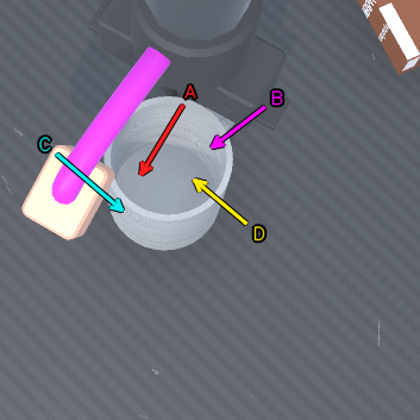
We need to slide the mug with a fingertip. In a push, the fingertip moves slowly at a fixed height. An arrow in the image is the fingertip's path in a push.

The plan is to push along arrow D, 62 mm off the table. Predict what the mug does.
It slides along with almost no turn.
